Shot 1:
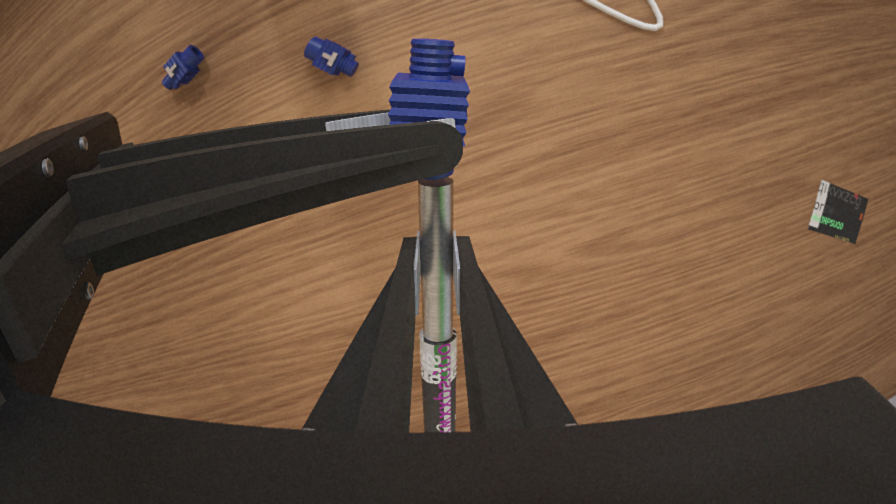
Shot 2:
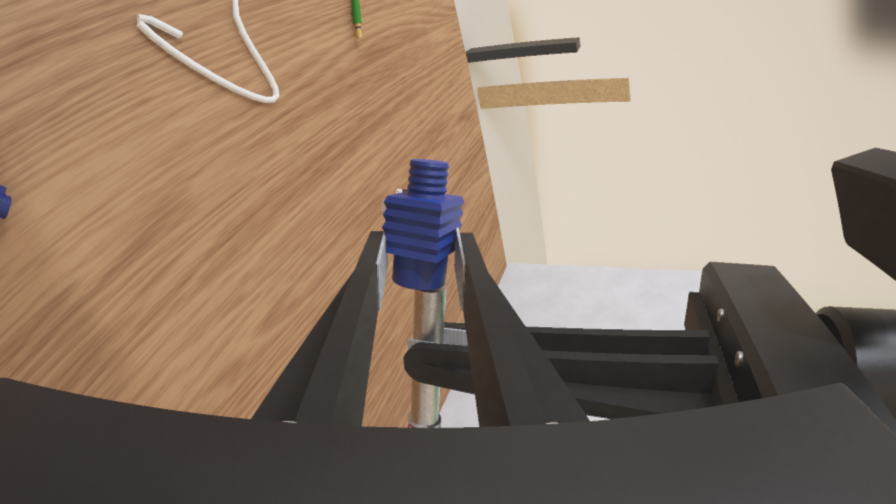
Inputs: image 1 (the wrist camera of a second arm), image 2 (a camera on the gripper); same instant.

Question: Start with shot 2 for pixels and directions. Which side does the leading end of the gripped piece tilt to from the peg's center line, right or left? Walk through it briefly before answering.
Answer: Leading end at (418, 281)
30 mm back along its center line: (425, 200)
If it were straight, that would be at (422, 201)
The difference has a component of 3.7 px right
At about 2.85 px/mm, that's 3.7 / 2.85 = 1.3 mm
Its tail end leans asin(1.3 / 30) = 2° that way, so its leading end points left
Answer: left
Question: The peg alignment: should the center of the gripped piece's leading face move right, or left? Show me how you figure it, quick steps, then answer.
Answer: Leading end at (418, 281), peg at (430, 286)
Gap along the axis ≈ 2.8 mm
Pushed straight on, it lands at (418, 288)
Its miss has a component of 12.2 px left
Scale that way ≈ 2.67 px/mm
Offset = 12.2 / 2.67 = 4.6 mm
Answer: right
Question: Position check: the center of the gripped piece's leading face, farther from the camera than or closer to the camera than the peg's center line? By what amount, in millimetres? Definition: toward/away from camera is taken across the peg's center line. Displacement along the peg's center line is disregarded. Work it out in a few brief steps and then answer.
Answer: Shot 2: leading end at (418, 281), peg at (430, 286)
Shot 1: leading end at (424, 170), peg at (435, 181)
Let g be the gap along the axis, d the offset away from shot 2's camera, and s the offset to the right in shot 2
s ≈ -4.6 mm
In shot 2 it looks 1.7 mm out along the axis: 0.92 g + 0.4 d + 0.01 s = 1.7
In shot 1 it looks -3.8 mm across the axis (right is positive): 0.93 d + 0.37 s = -3.8
Solving: g = 2.9 mm, d = -2.3 mm
Answer: 2.3 mm closer
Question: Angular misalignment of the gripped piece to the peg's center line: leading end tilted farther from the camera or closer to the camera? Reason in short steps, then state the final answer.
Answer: Leading end at (418, 281)
30 mm back along its center line: (425, 200)
If it were straight, that would be at (422, 201)
The difference has a component of 1.2 px farther from the camera
At about 0.64 px/mm, that's 1.2 / 0.64 = 1.9 mm
Its tail end leans asin(1.9 / 30) = 4° that way, so its leading end points closer to the camera
Answer: closer
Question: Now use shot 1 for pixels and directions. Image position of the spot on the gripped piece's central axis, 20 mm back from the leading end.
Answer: (428, 112)
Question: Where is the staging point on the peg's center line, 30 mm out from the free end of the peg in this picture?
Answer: (434, 92)
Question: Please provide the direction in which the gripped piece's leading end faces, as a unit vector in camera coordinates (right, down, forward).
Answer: [-0.07, 0.88, 0.47]
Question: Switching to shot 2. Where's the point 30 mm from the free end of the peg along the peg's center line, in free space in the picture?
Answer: (434, 208)
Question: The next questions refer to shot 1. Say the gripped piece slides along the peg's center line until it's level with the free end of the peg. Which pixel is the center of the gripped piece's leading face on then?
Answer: (424, 178)
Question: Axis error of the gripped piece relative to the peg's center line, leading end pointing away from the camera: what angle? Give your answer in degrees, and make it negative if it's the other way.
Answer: 1
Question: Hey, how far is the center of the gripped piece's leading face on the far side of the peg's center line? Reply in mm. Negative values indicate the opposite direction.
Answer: 3.5
